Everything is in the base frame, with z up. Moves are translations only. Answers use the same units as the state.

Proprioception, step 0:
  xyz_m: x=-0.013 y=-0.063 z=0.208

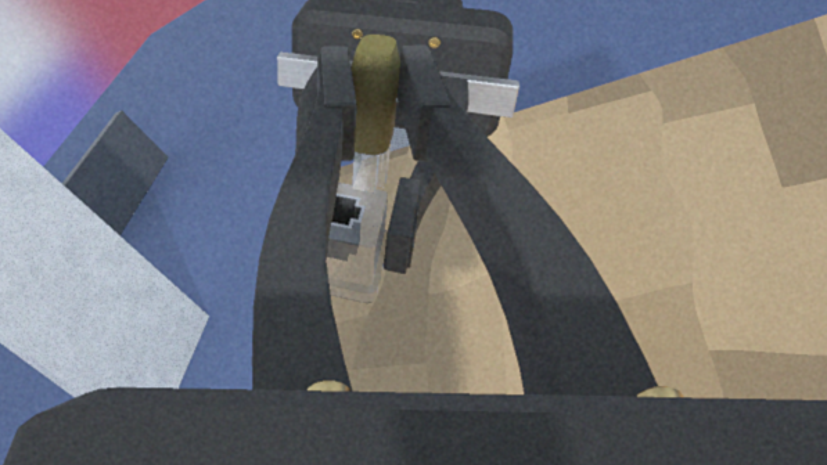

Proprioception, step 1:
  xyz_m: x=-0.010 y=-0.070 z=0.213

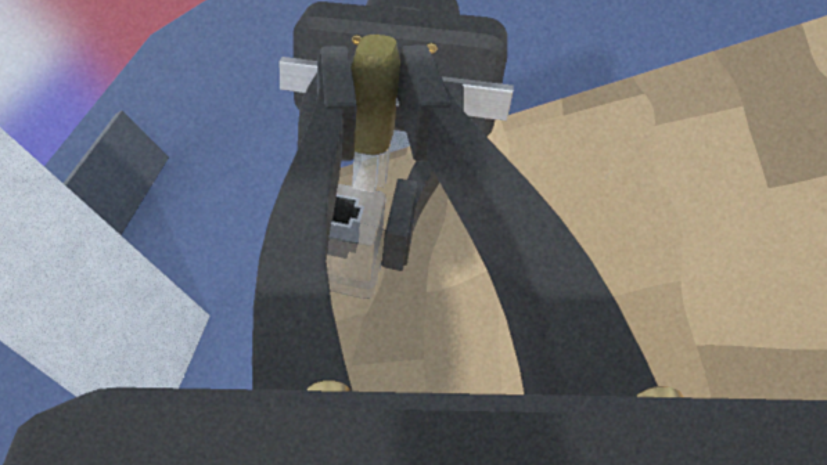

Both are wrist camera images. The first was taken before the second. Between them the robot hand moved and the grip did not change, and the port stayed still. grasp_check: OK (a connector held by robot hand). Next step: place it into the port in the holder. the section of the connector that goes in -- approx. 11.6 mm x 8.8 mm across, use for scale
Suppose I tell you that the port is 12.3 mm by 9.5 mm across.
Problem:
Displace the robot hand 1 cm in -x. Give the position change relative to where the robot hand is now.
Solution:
x=-0.010 y=0.000 z=0.000
